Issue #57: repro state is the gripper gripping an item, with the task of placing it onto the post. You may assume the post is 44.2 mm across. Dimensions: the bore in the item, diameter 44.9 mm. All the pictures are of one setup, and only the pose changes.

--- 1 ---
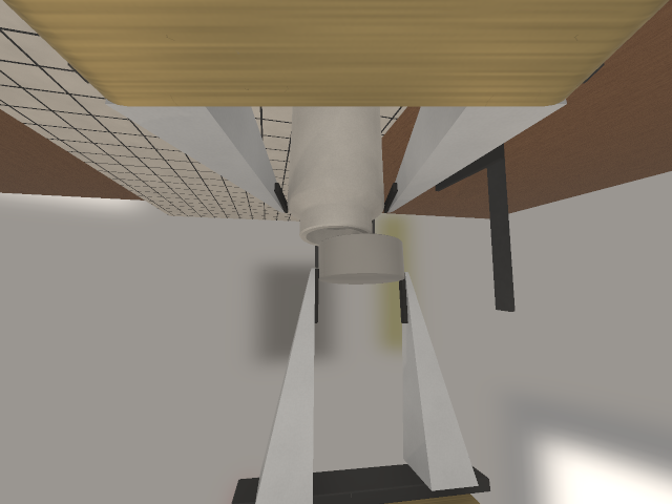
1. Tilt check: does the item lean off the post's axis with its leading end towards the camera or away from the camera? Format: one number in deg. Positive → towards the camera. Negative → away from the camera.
2
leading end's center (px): (360, 245)
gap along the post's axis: 5 mm

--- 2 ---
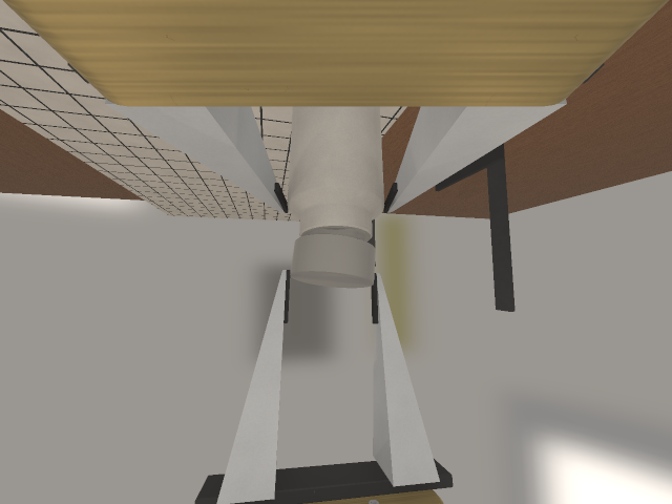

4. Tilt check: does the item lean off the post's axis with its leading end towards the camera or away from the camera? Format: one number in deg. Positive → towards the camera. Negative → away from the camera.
-1
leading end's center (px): (335, 247)
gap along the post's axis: 5 mm

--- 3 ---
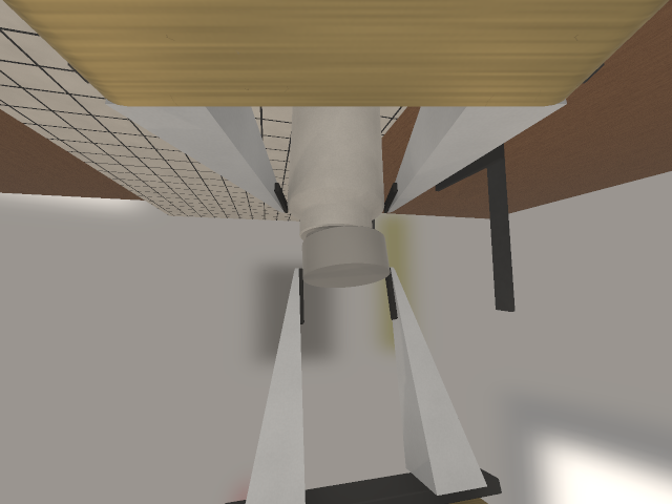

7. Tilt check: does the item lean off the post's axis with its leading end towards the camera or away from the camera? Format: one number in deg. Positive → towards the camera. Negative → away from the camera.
-6
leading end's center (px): (343, 244)
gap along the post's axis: 4 mm

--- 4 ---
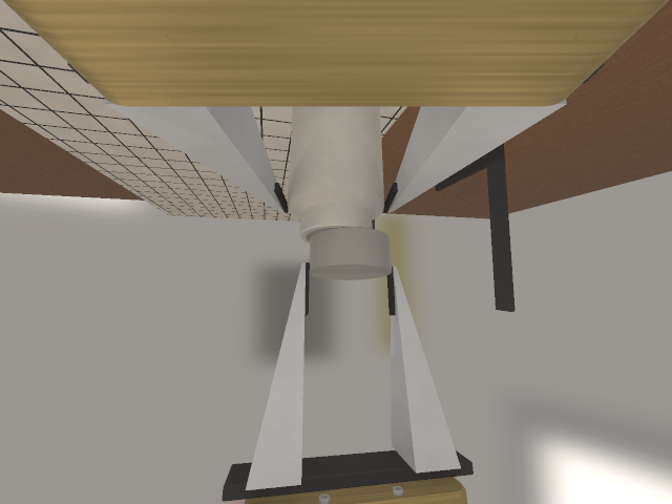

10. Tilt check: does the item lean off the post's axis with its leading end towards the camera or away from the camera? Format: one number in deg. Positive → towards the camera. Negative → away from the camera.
0
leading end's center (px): (349, 240)
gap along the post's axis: 0 mm

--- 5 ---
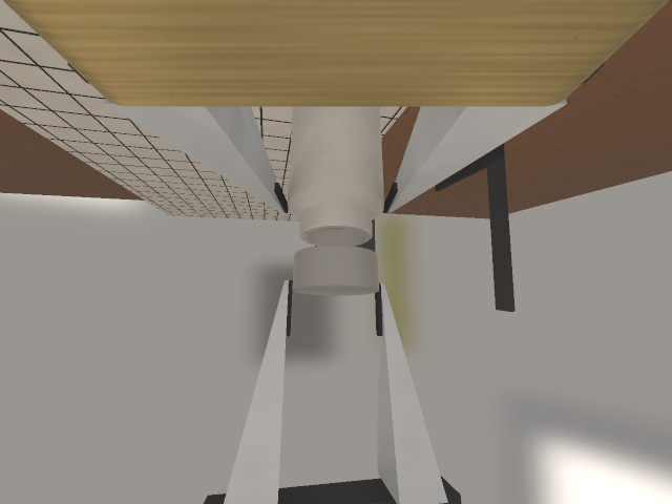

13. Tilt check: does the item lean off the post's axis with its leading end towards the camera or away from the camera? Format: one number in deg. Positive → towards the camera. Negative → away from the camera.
0
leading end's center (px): (335, 256)
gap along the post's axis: 12 mm
